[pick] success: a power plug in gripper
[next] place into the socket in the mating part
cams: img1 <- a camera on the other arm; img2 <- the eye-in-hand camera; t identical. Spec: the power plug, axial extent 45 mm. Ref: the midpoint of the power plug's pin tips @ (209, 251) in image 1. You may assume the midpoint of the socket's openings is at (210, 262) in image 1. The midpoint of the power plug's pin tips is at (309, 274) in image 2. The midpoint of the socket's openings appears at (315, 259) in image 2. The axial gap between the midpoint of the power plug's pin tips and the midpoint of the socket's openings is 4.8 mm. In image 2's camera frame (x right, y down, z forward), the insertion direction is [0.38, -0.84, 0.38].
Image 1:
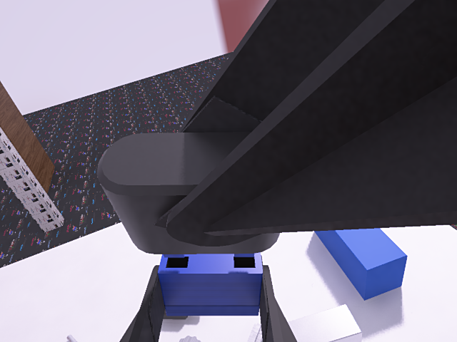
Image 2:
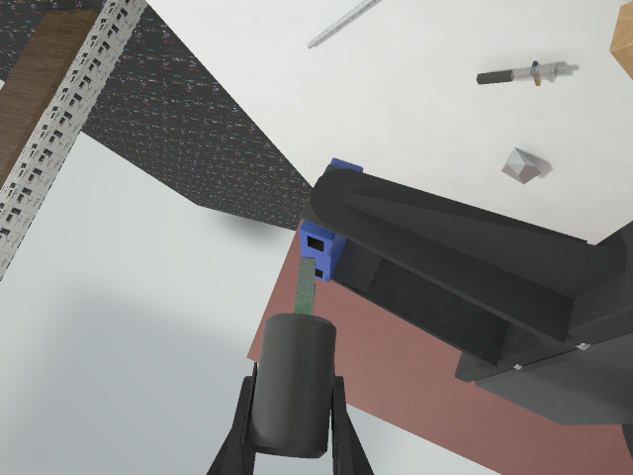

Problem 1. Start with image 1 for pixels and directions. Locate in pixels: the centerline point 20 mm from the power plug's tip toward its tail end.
(204, 219)
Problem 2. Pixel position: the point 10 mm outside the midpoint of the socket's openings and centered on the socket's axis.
(209, 240)
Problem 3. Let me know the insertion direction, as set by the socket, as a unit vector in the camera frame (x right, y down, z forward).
[0.00, 0.83, 0.55]
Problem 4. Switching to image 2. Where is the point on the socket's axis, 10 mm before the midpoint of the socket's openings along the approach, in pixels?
(302, 290)
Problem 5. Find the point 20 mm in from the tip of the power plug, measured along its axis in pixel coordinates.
(301, 345)
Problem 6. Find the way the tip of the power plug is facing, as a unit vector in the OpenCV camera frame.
[0.10, -0.91, 0.40]
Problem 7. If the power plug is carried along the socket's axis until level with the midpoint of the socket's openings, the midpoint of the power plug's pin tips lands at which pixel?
(315, 259)
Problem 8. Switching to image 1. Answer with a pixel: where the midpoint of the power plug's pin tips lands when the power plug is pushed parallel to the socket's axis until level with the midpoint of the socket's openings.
(210, 261)
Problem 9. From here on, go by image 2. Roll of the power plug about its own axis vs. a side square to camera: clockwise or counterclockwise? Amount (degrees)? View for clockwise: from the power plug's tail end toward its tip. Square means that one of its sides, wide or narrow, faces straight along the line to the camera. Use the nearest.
3° counterclockwise
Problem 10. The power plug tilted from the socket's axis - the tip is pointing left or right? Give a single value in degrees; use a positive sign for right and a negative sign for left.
-16
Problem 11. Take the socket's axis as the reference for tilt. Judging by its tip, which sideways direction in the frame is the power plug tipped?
Left
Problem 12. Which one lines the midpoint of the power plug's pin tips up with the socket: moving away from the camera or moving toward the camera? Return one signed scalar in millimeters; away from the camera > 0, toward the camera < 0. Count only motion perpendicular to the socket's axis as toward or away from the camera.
-0.3
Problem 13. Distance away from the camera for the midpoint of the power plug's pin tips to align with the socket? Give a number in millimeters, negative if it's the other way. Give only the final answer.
-0.3
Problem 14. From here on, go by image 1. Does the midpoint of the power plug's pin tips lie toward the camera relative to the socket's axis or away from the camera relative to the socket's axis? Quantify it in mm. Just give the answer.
0.1 mm away
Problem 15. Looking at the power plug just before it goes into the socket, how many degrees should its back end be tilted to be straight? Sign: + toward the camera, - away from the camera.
-16°
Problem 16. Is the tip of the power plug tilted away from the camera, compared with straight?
Yes
